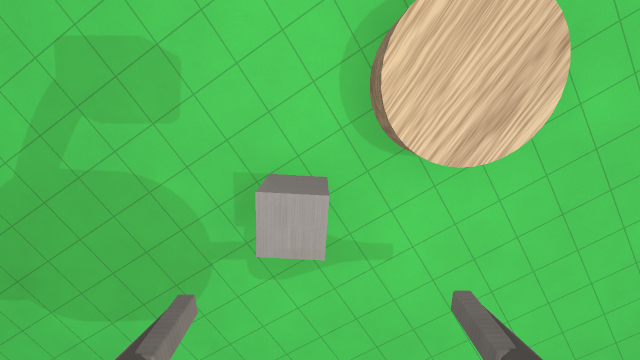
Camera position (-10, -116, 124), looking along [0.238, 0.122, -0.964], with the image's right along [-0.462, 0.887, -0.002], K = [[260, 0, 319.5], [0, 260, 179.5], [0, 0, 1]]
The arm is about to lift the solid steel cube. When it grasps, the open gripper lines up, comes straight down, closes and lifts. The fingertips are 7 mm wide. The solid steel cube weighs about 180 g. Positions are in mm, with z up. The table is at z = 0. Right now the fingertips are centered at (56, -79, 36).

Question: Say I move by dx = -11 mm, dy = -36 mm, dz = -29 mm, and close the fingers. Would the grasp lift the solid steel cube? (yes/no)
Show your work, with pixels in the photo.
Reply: Open fingertips: (162, 215) and (374, 211)
Their height above the table: 7 mm
Way in: clear.
The fingers overlap it by 21 mm from their tips.
Width at the pads: 28 mm
Once gripped, the pads press on it head-on.
Weight: about 180 g
Center of mass: (294, 213), 3 mm horizontally from the middle of where it's gripped
The pads can hold that.
Answer: yes
